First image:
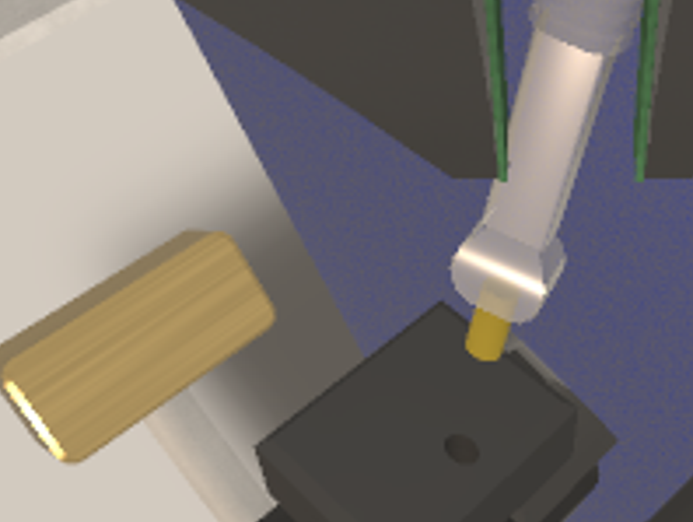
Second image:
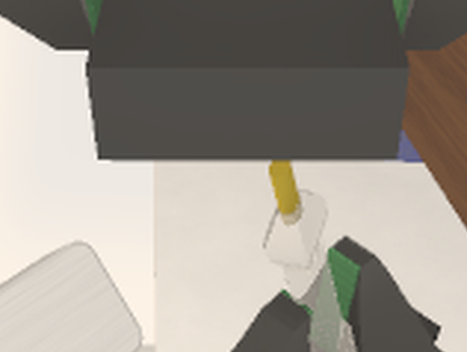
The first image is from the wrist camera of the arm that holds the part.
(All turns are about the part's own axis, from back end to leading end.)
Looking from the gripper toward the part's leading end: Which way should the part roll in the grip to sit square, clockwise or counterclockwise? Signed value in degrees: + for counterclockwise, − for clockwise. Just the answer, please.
20
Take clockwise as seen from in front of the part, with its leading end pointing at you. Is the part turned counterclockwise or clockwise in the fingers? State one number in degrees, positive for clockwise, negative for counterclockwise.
-20
